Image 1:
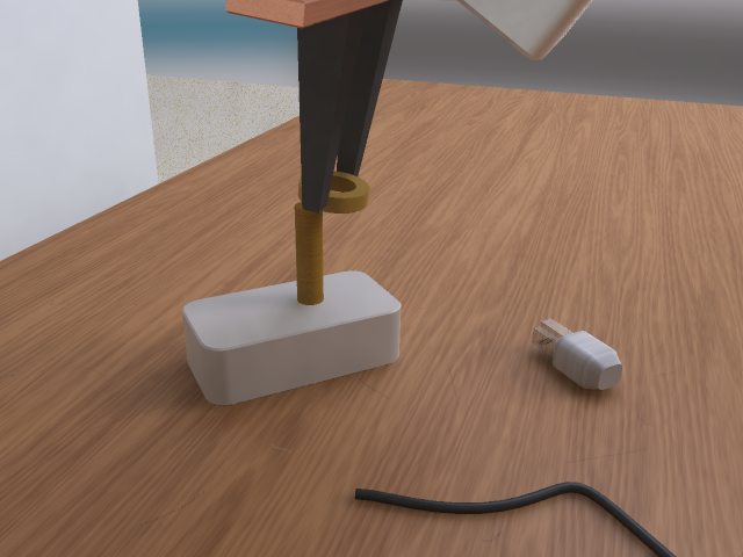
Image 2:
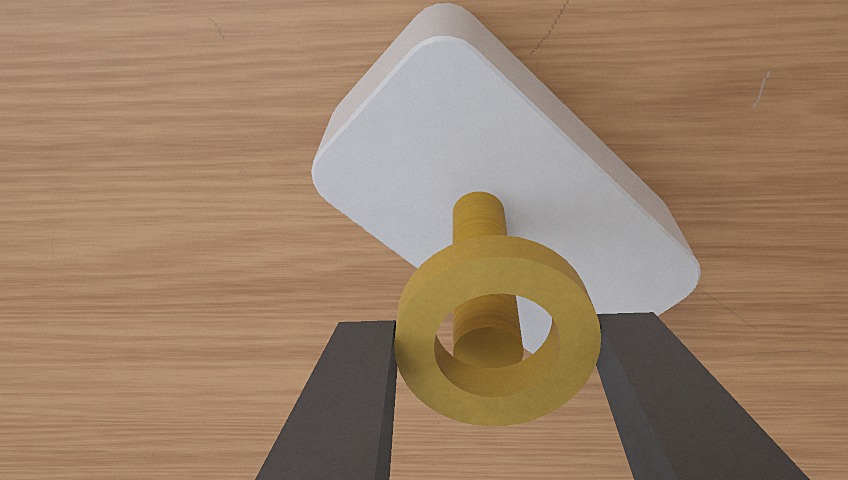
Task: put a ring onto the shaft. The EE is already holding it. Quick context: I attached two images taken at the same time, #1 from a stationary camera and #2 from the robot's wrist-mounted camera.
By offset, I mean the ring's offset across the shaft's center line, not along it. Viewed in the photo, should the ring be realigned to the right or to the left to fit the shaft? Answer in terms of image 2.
Left

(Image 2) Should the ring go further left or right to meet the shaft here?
left

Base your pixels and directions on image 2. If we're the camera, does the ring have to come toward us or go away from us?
away from us

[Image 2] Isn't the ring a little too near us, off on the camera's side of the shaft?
Yes

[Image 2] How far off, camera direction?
9.4 mm too close to the camera.

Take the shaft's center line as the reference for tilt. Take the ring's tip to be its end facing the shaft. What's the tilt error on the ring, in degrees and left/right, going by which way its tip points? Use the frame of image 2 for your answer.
2° left

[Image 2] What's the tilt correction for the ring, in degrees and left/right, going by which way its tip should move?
2° right

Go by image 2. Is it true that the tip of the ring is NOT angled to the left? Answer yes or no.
no

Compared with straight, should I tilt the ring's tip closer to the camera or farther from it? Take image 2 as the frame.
Closer to the camera.

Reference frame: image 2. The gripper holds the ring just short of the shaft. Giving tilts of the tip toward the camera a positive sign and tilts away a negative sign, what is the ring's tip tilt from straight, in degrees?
-8°

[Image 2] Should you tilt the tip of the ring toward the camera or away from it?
toward
